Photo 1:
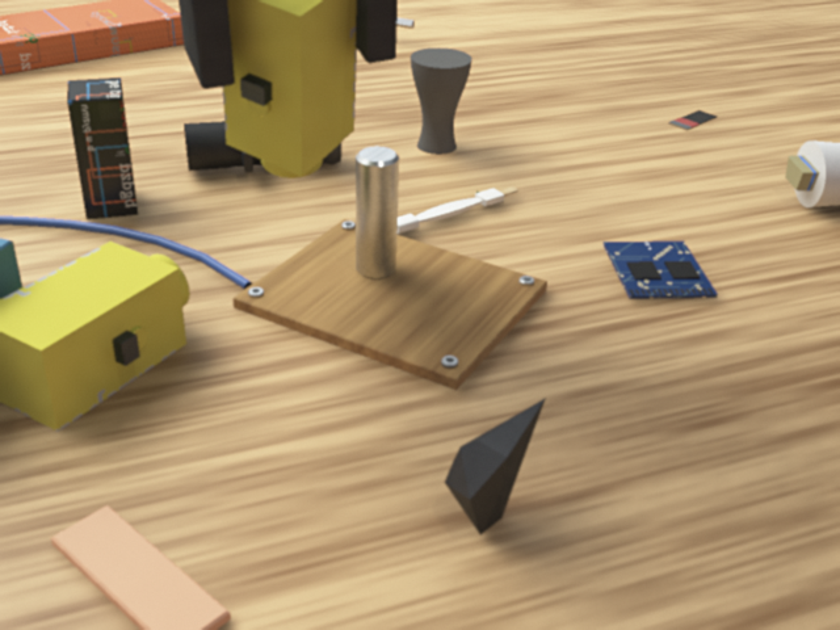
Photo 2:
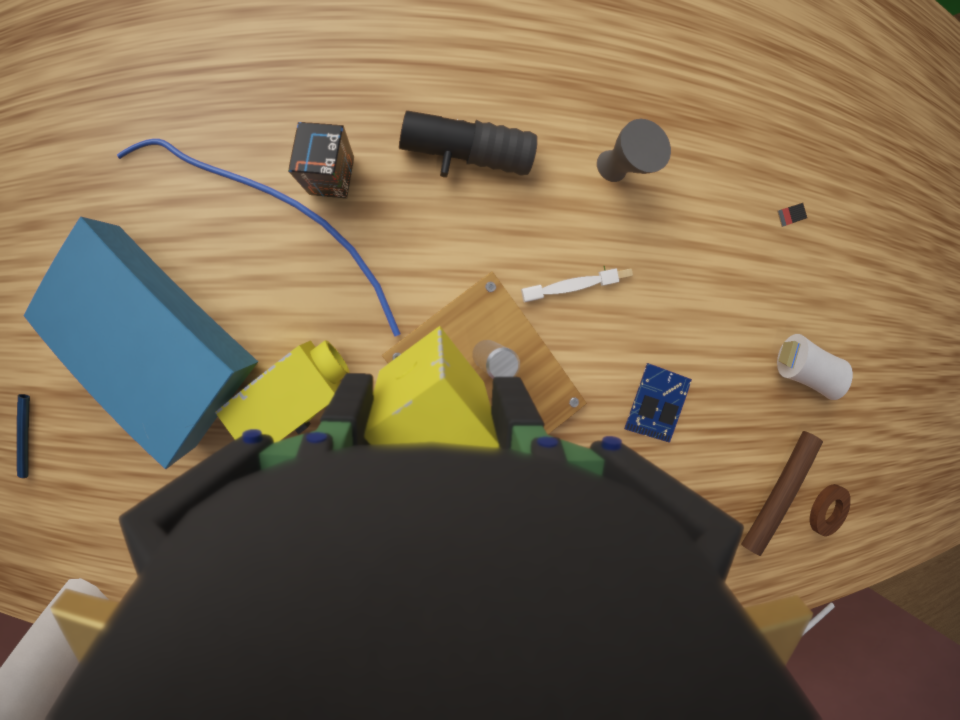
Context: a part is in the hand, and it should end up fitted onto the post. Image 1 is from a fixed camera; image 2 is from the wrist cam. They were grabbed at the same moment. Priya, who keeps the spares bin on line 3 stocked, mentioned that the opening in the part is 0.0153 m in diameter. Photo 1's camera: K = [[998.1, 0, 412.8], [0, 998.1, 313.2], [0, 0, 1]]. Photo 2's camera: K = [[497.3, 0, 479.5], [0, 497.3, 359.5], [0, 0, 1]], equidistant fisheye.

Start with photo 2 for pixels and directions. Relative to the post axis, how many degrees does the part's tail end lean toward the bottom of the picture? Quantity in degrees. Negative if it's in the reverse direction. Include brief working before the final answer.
Leading end at (431, 368)
50 mm back along its center line: (432, 426)
If it were straight, that would be at (440, 391)
The difference has a component of 35.3 px toward the bottom of the picture
At about 3.31 px/mm, that's 35.3 / 3.31 = 10.7 mm
Its tail end leans asin(10.7 / 50) = 12° that way, so its leading end points toward the top of the picture
Answer: +12

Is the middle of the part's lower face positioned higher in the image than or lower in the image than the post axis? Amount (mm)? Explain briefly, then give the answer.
Leading end at (431, 368), post at (503, 365)
Gap along the axis ≈ 2.3 mm
Pushed straight on, it lands at (431, 367)
Its miss has a component of 0.9 px toward the bottom of the picture
Scale that way ≈ 2.49 px/mm
Offset = 0.9 / 2.49 = 0.4 mm
Answer: Lower, 0.4 mm

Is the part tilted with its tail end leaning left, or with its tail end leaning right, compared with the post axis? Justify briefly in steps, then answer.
Leading end at (431, 368)
50 mm back along its center line: (432, 426)
If it were straight, that would be at (440, 391)
The difference has a component of 8.7 px left
At about 3.39 px/mm, that's 8.7 / 3.39 = 2.6 mm
Its tail end leans asin(2.6 / 50) = 3° that way, so its leading end points right
Answer: Left
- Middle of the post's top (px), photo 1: (377, 154)
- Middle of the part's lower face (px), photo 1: (291, 160)
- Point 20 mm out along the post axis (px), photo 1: (378, 95)
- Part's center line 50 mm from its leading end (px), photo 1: (288, 14)
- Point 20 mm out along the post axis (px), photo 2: (514, 372)
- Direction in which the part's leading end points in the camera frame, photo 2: [-0.09, -0.33, 0.94]
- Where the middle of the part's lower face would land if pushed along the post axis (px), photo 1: (292, 166)

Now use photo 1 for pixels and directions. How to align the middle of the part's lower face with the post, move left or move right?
Right

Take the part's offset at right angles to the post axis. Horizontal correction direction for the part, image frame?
right

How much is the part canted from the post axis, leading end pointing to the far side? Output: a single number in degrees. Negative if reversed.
+13

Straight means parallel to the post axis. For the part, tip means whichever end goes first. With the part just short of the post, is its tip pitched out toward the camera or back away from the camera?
Back away from the camera
